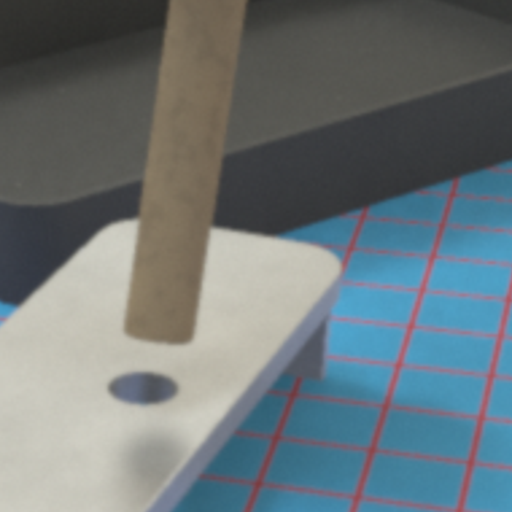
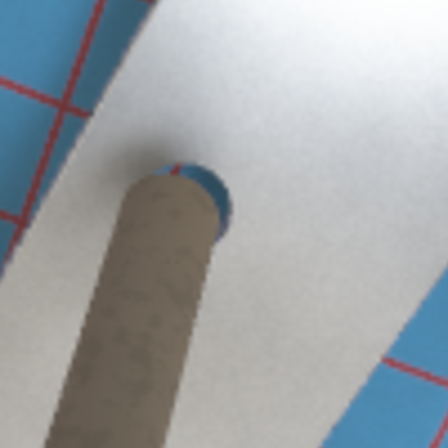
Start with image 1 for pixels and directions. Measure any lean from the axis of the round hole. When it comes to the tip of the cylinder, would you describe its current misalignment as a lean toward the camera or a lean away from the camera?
Toward
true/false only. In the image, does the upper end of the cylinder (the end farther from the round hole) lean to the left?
false
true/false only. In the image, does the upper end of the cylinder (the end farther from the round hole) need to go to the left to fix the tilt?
true
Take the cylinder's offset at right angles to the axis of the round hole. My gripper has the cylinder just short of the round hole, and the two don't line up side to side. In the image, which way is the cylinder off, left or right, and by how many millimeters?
Right, 2.3 mm
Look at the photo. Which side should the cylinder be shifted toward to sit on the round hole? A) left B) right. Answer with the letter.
A
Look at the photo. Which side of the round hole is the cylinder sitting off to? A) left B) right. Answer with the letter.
B
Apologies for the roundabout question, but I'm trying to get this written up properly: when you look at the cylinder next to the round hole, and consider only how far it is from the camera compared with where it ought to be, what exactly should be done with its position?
Move it farther from the camera
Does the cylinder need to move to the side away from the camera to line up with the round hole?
Yes
